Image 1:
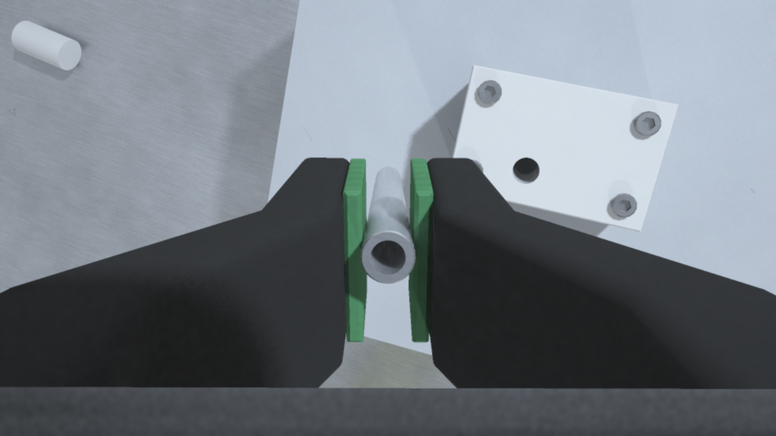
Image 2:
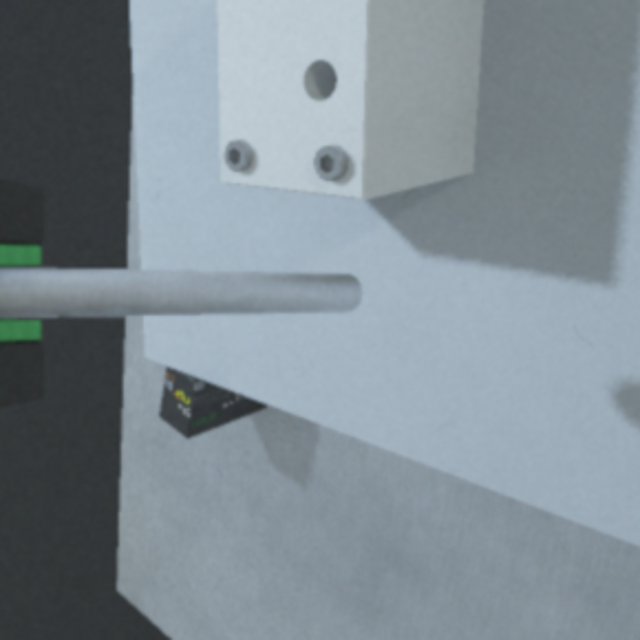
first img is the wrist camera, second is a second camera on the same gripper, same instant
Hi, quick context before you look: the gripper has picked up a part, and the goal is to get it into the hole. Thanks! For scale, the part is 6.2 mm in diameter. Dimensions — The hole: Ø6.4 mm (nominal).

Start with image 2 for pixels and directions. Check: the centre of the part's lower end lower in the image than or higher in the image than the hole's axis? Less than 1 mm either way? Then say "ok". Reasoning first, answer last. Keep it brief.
Tip at (345, 293), hole at (319, 80)
Gap along the axis ≈ 4.3 mm
Pushed straight in, it lands at (363, 287)
Its miss has a component of 211.1 px down in the image
Scale that way ≈ 6.35 px/mm
Offset = 211.1 / 6.35 = 33.2 mm
Final answer: lower

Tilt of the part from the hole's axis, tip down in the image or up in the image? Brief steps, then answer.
Tip at (345, 293)
50 mm back along its center line: (79, 293)
If it were straight, that would be at (88, 375)
The difference has a component of 82.7 px up in the image
At about 7.72 px/mm, that's 82.7 / 7.72 = 10.7 mm
Its back end leans asin(10.7 / 50) = 12° that way, so its tip points down in the image
Final answer: down

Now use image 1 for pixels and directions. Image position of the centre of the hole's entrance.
(526, 170)

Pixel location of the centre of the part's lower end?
(388, 179)

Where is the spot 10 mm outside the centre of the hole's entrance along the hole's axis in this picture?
(526, 175)

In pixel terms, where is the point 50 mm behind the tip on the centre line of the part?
(388, 210)

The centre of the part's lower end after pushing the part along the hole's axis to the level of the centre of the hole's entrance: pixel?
(391, 177)

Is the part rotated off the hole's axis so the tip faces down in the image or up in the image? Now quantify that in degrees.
0°
